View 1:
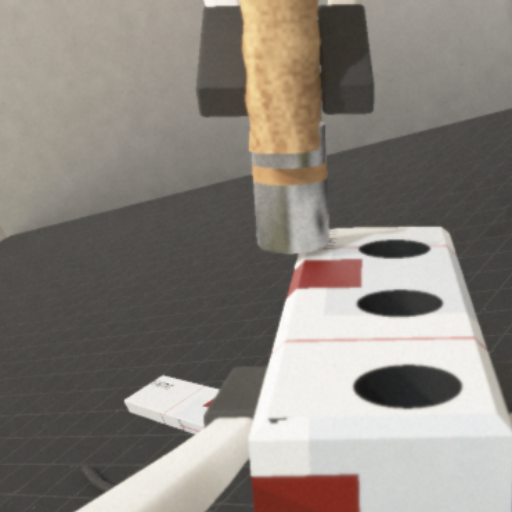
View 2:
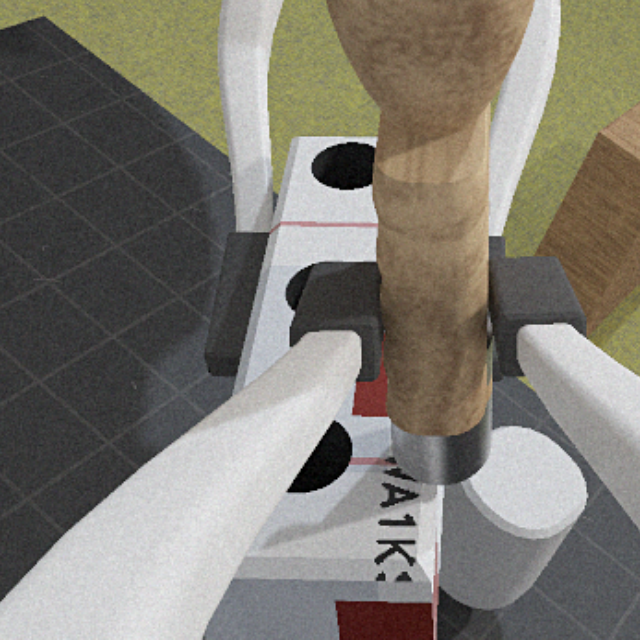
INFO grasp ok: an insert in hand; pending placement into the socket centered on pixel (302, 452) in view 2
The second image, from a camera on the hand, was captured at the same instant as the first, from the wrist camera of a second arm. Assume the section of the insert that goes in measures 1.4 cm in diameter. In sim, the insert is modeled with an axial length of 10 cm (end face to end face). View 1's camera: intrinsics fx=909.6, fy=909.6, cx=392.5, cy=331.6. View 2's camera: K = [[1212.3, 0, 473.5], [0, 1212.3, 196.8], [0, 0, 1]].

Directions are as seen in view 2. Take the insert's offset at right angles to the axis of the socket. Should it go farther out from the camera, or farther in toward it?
Farther out from the camera, 2.7 mm.

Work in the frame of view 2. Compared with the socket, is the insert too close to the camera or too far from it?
Too close

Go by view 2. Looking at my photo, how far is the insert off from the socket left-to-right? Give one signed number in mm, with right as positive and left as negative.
+19.7 mm

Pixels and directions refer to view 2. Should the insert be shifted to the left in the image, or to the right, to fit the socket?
It should be shifted to the left.

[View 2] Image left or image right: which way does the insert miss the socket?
Image right
